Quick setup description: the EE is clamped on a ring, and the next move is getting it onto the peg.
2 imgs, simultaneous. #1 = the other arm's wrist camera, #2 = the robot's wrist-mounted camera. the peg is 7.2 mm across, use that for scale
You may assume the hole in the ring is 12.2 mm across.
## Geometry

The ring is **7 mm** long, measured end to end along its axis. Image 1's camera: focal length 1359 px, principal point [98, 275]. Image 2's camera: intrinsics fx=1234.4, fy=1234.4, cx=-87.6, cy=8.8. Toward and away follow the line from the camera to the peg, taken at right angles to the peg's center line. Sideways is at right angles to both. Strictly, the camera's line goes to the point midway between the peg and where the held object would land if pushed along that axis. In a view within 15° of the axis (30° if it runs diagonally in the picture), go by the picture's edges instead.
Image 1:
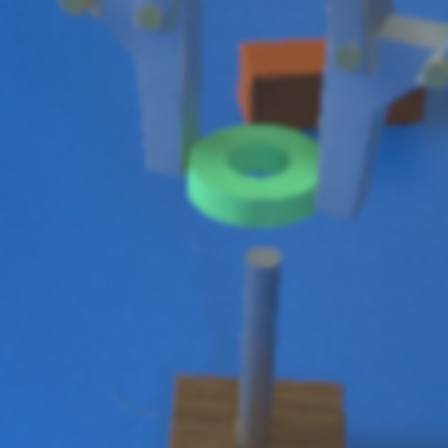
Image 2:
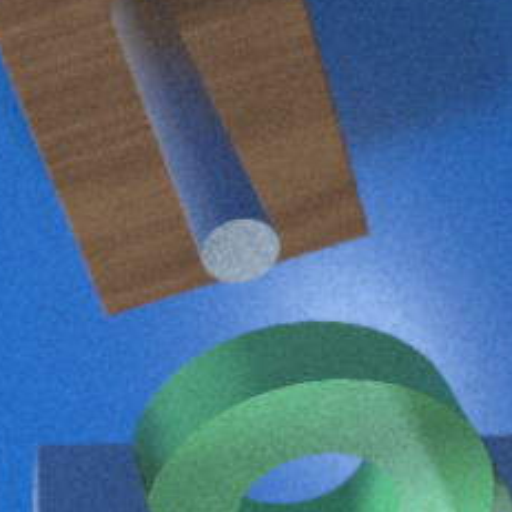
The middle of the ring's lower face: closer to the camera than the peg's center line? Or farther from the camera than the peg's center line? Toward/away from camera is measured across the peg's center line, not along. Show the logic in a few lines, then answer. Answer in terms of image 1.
Image 1: leading end at [257, 189], peg at [263, 257]
Image 2: leading end at [291, 448], peg at [240, 251]
Let g be the gap along the axis, d the offset away from image 1's camera, and s the offset to the right in image 1
s ≈ -2.0 mm
In image 1 it looks 12.7 mm out along the axis: 0.81 g + 0.59 d = 12.7
In image 2 it looks 15.6 mm out along the axis: 0.64 g - 0.77 d + 0.06 s = 15.6
Solving: g = 19.0 mm, d = -4.6 mm
Final answer: Closer
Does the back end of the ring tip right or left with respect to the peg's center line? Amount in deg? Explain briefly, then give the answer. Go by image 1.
Leading end at [257, 189]
10 mm back along its center line: [259, 144]
If it were straight, that would be at [259, 144]
The difference has a component of 0.0 px right
At about 5.39 px/mm, that's 0.0 / 5.39 = 0.0 mm
Its back end leans asin(0.0 / 10) = 0° that way
Final answer: 0 deg
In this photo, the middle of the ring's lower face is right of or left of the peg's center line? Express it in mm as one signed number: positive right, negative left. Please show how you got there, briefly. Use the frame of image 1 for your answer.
Leading end at [257, 189], peg at [263, 257]
Gap along the axis ≈ 19.1 mm
Pushed straight on, it lands at [253, 270]
Its miss has a component of 10.1 px left
Scale that way ≈ 5.02 px/mm
Offset = 10.1 / 5.02 = 2.0 mm
Final answer: -2.0
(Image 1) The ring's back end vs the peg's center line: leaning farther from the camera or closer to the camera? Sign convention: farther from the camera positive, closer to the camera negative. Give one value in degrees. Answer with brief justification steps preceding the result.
If it were straight, the ring would be seen about 57° from end-on
It's seen about 57° from end-on
Its back end leans 57 - 57 = 0°
Final answer: 0
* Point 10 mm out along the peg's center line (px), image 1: [266, 216]
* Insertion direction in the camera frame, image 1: [0.03, 0.80, 0.60]
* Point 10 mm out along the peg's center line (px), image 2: [270, 322]
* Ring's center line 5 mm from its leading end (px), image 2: [310, 497]
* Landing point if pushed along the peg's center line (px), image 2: [231, 295]
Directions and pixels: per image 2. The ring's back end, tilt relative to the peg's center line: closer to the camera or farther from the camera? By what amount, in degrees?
0 deg
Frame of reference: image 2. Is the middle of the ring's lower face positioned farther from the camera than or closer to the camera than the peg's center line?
Farther
